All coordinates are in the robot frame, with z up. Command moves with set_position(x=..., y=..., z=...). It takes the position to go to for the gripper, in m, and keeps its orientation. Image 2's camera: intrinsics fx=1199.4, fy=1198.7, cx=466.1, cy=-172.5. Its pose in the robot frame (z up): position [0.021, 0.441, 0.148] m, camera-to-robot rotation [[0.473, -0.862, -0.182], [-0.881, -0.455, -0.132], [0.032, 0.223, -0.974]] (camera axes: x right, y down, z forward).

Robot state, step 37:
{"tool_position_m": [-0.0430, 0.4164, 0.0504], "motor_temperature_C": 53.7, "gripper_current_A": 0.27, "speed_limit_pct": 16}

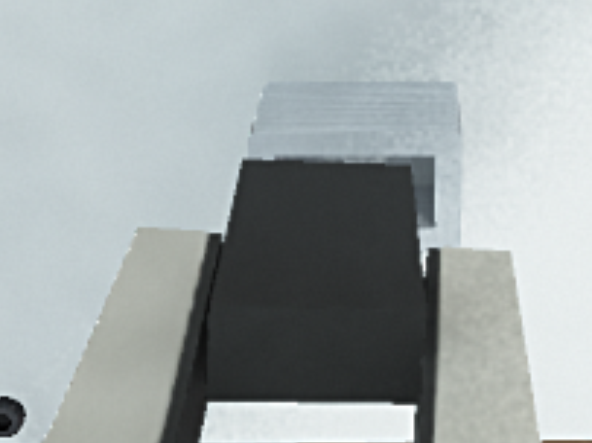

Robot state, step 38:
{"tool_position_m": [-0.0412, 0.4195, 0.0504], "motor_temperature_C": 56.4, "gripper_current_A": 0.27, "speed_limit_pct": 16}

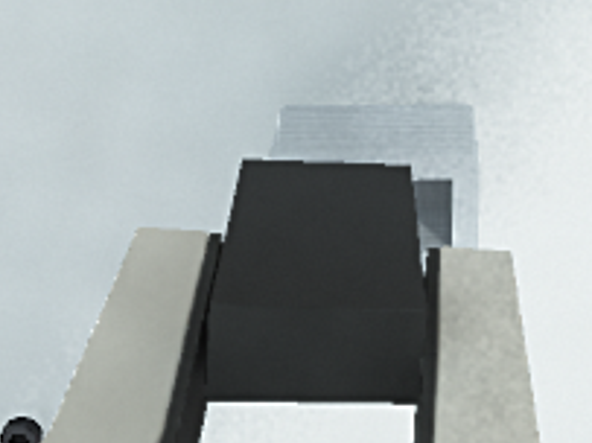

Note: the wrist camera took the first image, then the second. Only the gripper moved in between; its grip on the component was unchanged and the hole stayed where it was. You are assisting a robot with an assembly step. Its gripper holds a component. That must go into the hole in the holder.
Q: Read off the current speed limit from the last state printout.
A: 16%
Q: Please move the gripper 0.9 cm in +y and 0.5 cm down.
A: set_position(x=-0.0412, y=0.4285, z=0.0454)
